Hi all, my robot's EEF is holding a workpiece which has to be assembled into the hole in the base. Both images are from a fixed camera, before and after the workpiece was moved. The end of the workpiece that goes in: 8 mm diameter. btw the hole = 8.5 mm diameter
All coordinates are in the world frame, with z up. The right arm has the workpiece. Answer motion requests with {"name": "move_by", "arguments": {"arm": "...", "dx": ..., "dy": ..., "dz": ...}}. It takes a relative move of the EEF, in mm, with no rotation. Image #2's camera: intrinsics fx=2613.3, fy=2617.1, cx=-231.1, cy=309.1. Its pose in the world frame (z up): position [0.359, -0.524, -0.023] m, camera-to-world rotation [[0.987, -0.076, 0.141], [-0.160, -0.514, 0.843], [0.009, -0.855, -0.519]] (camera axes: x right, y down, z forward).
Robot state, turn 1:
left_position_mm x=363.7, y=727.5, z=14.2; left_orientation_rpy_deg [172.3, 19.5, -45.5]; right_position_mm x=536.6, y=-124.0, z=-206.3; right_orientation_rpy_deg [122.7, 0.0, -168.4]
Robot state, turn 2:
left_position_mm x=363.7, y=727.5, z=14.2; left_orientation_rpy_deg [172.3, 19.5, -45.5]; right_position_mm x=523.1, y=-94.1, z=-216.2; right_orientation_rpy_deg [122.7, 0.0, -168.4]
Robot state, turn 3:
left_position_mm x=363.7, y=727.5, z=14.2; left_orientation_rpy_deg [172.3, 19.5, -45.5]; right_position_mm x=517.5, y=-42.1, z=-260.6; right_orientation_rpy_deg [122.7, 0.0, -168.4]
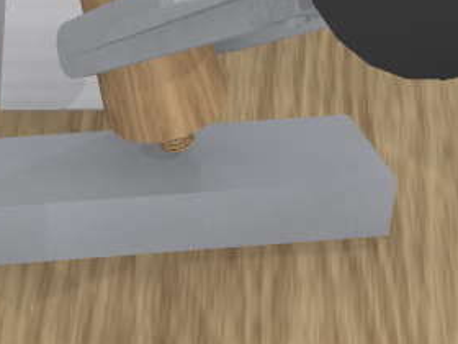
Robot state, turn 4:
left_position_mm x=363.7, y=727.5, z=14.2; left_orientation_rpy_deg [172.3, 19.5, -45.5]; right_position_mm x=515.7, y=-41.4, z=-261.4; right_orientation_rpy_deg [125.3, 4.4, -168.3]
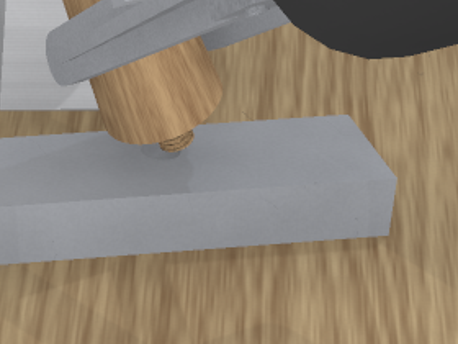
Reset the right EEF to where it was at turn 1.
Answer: {"name": "move_by", "arguments": {"arm": "right", "dx": 20.9, "dy": -82.6, "dz": 55.1}}

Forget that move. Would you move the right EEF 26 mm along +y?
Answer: {"name": "move_by", "arguments": {"arm": "right", "dx": 0.0, "dy": 26.0, "dz": 0.0}}
